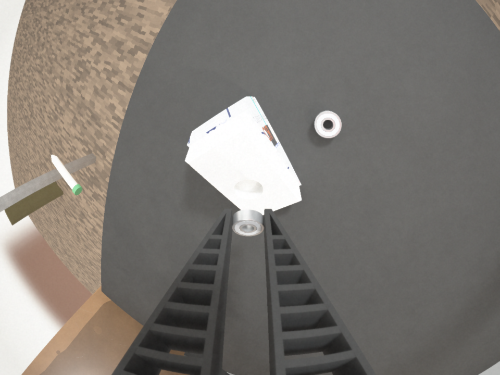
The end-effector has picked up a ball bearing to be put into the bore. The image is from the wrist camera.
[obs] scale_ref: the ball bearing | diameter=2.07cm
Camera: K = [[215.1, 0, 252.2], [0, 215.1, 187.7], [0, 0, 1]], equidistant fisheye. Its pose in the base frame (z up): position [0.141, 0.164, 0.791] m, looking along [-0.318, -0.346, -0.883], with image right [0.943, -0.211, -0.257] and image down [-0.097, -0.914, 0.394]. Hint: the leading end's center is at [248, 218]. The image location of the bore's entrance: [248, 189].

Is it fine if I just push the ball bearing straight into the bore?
Yes. It's lined up and straight, so guide it straight in.

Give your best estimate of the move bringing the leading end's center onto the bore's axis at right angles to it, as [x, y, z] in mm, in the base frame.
[0.0, 0.0, 0.0]

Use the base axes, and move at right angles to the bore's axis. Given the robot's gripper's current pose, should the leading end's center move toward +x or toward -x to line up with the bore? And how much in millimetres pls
0.0 mm
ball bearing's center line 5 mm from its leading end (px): [248, 225]
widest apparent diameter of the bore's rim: 29 px
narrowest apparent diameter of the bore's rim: 19 px
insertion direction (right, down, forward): [0.00, -0.74, 0.67]
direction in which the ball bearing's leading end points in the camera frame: [0.00, -0.74, 0.67]
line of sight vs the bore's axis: 49°
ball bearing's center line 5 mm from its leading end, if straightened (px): [248, 225]
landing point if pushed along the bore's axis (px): [248, 189]
